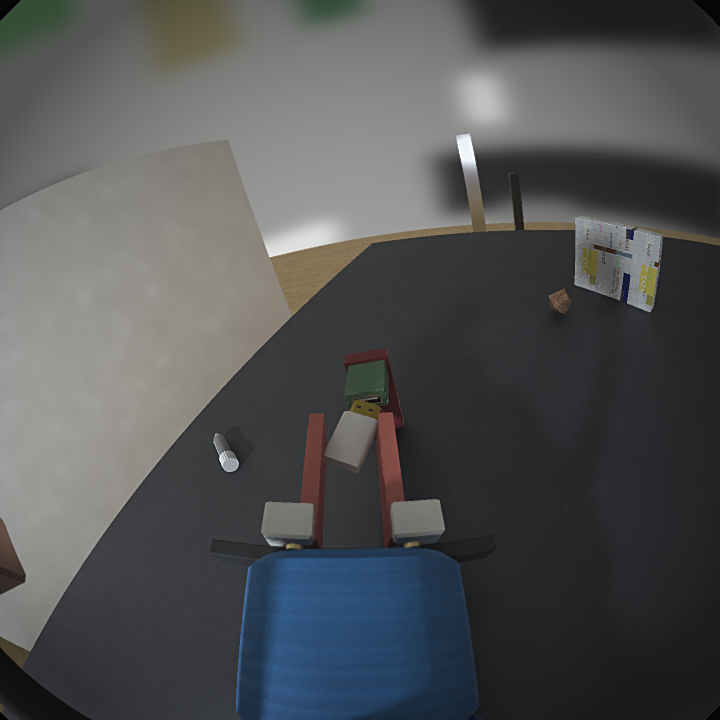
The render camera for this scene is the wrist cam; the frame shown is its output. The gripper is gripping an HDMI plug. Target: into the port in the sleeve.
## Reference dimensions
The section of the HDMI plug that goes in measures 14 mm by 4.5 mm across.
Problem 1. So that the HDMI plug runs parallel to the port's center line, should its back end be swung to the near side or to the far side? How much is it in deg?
11 degrees to the near side
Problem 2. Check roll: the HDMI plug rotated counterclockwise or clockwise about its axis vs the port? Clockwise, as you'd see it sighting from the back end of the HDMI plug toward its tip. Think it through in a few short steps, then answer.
Across its tip, its midline runs from (354, 400) to (381, 408)
Matched to the port, that would run from (355, 403) to (381, 406)
So it's rolled about 15° clockwise
Answer: clockwise
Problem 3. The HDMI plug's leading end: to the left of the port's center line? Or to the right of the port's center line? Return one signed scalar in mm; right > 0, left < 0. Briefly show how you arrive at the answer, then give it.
Tip at (367, 404), port at (366, 400)
Gap along the axis ≈ 5.4 mm
Pushed straight in, it lands at (368, 397)
Its miss has a component of 1.5 px right
Scale that way ≈ 1.98 px/mm
Offset = 1.5 / 1.98 = 0.8 mm
Answer: 0.8
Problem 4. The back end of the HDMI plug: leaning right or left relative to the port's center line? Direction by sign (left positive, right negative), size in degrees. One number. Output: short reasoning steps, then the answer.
Tip at (367, 404)
30 mm back along its center line: (344, 455)
If it were straight, that would be at (364, 452)
The difference has a component of 20.5 px left
At about 2.33 px/mm, that's 20.5 / 2.33 = 8.8 mm
Its back end leans asin(8.8 / 30) = 17° that way, so its tip points right
Answer: 17
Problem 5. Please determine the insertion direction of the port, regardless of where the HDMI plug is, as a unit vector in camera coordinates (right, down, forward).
[0.07, -0.58, 0.81]
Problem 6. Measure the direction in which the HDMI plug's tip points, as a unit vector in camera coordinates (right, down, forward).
[0.36, -0.68, 0.64]
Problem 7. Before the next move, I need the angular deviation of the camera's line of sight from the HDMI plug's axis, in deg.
56
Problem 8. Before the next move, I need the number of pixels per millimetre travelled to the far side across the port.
1.5
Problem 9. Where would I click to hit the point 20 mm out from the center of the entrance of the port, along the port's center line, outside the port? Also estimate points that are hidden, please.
(364, 429)
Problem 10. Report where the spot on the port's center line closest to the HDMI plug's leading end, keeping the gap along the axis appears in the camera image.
(366, 407)
